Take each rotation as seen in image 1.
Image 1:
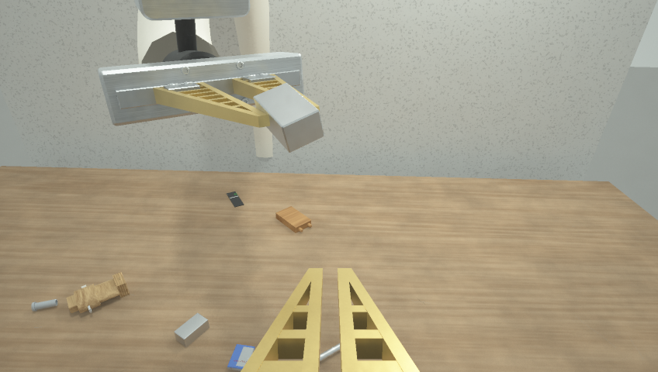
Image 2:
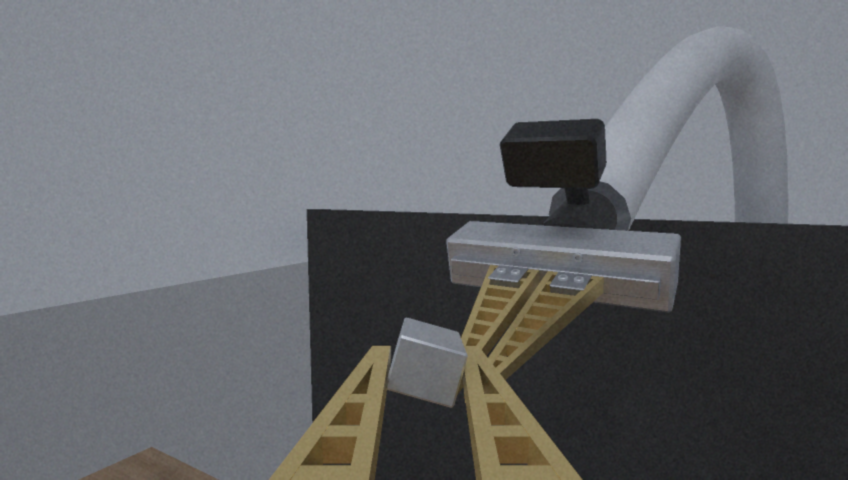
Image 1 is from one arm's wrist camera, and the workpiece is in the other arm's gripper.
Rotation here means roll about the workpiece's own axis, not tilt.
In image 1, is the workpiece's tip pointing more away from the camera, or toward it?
Toward
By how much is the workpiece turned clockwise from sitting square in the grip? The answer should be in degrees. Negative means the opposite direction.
-16
